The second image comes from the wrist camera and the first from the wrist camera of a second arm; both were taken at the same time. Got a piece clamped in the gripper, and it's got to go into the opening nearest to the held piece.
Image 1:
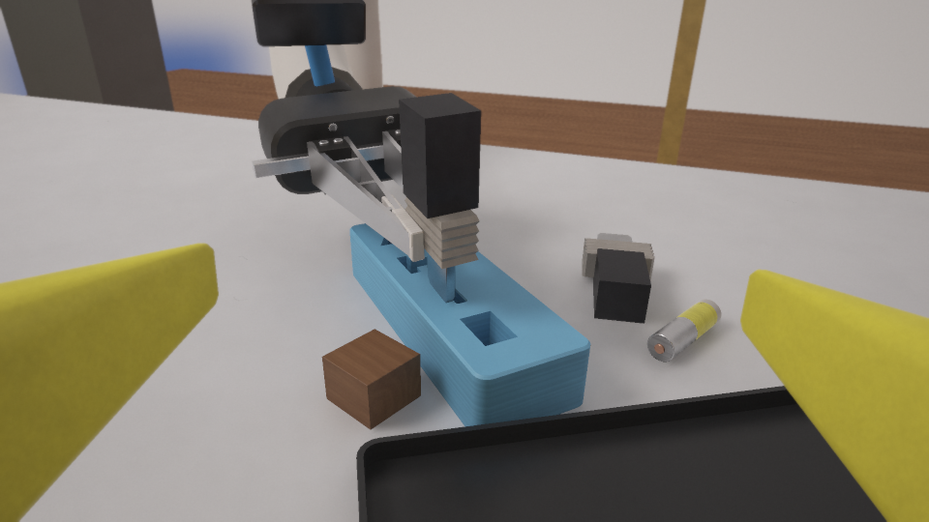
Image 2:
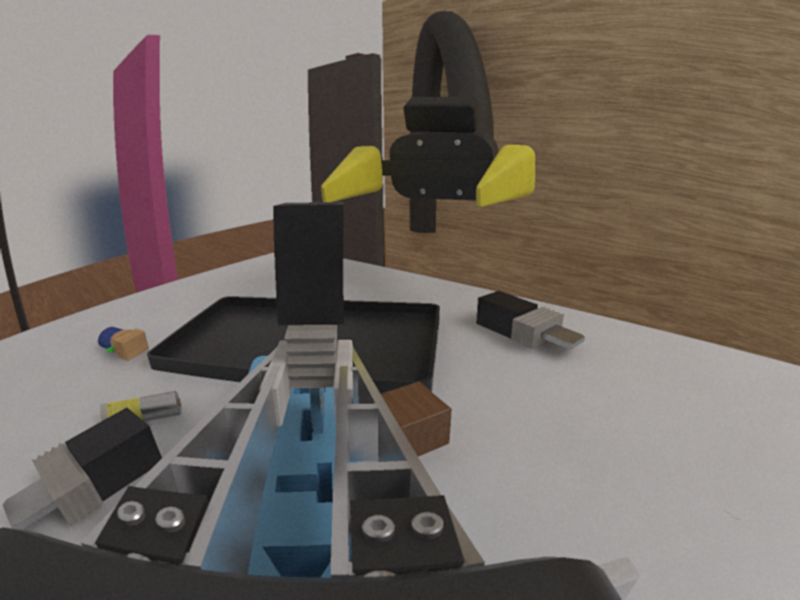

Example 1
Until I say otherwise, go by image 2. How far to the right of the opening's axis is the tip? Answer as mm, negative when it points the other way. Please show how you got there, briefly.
Tip at (319, 421), opening at (307, 423)
Gap along the axis ≈ 1.0 mm
Pushed straight in, it lands at (319, 423)
Its miss has a component of 12.4 px right
Scale that way ≈ 2.36 px/mm
Offset = 12.4 / 2.36 = 5.3 mm
Final answer: +5.3

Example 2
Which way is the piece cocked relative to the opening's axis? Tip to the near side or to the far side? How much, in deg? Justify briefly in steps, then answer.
If it were straight, the piece would be seen about 53° from end-on
It's seen about 58° from end-on
Its top leans 58 - 53 = 5° to the far side, so its tip points to the near side
Final answer: near side, 5°

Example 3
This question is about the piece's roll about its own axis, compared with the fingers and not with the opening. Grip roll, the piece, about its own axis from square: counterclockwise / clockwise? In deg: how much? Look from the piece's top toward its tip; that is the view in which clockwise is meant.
counterclockwise, 1°
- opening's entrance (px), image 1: (451, 291)
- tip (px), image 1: (441, 291)
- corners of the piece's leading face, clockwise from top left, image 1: (429, 282), (436, 280), (453, 301), (445, 303)
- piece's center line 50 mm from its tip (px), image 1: (440, 194)
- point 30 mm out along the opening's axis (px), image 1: (451, 233)
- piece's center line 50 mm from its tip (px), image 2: (313, 306)
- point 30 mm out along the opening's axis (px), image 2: (297, 362)
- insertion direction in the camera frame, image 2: [0.01, 0.93, 0.35]
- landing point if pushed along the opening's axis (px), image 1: (441, 293)

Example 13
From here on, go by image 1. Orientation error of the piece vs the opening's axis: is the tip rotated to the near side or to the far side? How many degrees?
far side, 6°

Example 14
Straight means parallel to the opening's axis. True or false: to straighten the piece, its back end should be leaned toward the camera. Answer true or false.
false
